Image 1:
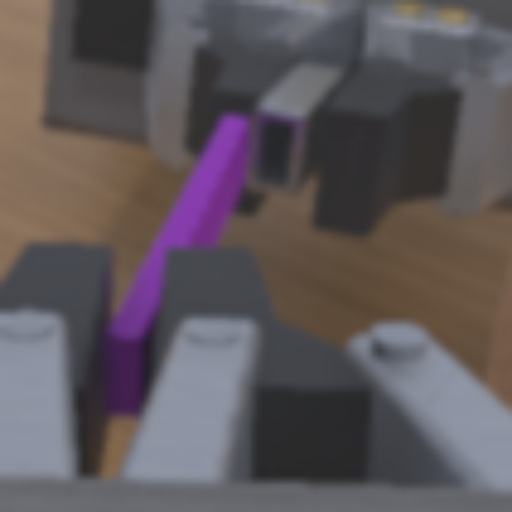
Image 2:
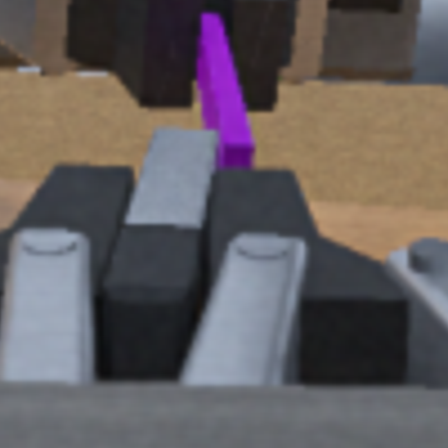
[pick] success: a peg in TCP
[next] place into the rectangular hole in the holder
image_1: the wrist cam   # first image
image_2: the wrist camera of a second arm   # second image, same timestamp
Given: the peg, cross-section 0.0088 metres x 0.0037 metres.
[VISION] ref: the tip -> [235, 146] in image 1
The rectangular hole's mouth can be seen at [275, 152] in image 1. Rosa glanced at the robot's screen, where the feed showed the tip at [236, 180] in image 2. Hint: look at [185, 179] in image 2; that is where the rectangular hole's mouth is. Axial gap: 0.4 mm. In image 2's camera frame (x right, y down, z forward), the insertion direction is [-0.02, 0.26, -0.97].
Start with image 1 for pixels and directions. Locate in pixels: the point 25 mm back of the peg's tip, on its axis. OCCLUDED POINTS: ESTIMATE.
[205, 208]
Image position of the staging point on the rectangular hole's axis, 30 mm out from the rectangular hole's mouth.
[218, 219]
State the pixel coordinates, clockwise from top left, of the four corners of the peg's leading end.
[223, 115], [249, 117], [247, 176], [222, 174]
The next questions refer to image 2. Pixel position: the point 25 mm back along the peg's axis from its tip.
[223, 118]
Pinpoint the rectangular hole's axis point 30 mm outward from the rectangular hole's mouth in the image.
[203, 101]
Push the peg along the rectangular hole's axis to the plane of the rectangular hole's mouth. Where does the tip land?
[235, 181]
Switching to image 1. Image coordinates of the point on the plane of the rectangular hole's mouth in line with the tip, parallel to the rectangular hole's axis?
[236, 145]
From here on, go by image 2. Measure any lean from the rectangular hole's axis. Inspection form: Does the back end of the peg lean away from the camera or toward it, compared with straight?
The back end leans 3° away from the camera.
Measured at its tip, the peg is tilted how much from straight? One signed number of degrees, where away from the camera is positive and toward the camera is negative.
-3°
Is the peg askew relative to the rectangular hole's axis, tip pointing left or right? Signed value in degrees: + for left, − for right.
-6
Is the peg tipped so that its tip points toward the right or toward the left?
Its tip points toward the right.
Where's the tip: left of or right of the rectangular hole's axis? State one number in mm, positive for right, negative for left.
5.8
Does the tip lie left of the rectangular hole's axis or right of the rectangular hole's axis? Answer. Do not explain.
Right
